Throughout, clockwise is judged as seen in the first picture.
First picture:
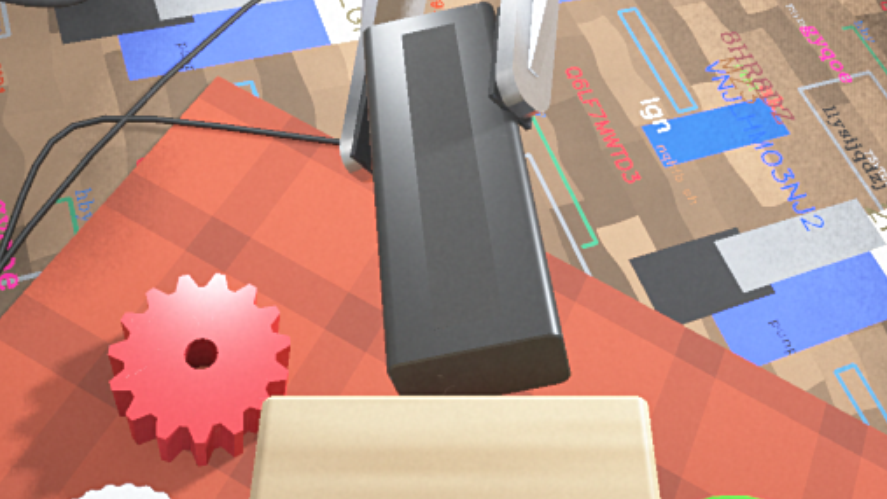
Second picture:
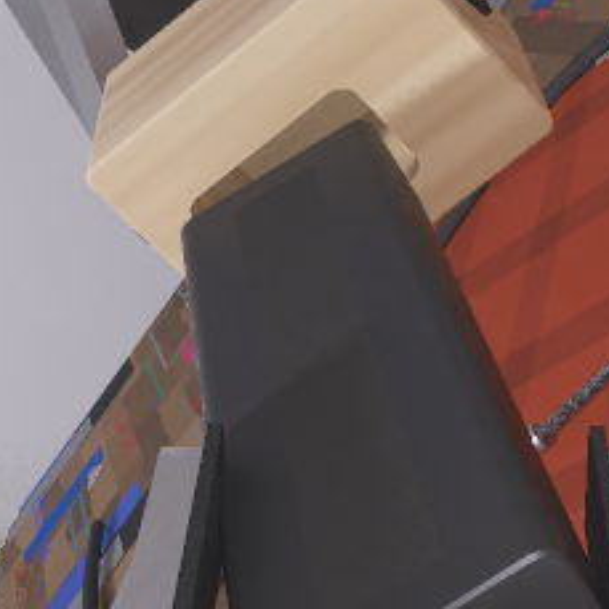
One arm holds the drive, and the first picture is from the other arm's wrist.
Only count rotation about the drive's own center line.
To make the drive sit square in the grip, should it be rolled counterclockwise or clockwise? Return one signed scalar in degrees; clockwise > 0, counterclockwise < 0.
-29
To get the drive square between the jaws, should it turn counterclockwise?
yes
